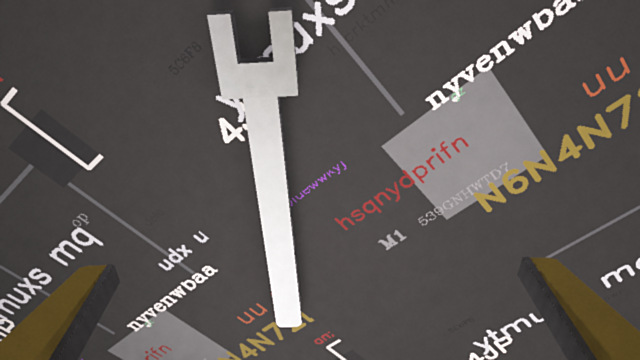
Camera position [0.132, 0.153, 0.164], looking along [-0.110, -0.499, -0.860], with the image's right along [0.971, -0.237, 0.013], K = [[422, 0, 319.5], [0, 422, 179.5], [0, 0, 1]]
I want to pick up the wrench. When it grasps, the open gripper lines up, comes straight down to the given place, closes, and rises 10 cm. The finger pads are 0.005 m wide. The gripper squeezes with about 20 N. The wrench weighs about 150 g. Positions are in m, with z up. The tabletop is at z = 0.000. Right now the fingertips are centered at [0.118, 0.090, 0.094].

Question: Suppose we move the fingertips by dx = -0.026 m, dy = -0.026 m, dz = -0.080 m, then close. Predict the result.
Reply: The fingers miss it, and close on air.

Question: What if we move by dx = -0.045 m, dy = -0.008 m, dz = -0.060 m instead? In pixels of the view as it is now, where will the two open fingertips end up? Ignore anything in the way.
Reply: [79, 196] and [324, 192]

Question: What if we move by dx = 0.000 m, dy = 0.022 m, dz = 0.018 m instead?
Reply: [6, 247] and [565, 237]

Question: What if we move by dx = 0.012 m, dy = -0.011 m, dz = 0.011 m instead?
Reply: [173, 336] and [598, 328]

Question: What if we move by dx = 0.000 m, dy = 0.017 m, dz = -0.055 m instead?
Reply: [162, 109] and [445, 104]

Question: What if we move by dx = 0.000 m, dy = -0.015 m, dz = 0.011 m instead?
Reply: [130, 356] and [540, 348]

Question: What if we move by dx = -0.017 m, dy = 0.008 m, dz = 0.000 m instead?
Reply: [28, 261] and [438, 254]
